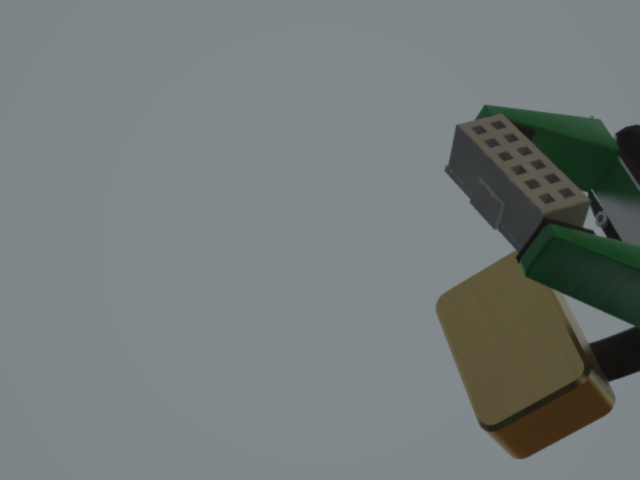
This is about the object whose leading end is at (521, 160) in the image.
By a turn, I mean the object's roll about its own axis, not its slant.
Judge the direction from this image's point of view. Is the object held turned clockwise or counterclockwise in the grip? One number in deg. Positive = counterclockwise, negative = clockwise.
15.9
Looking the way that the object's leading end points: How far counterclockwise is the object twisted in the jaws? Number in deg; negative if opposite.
-15.9
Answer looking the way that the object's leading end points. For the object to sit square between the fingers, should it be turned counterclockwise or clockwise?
Counterclockwise
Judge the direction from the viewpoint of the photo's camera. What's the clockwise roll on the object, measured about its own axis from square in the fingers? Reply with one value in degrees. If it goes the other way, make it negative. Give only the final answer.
-15.9
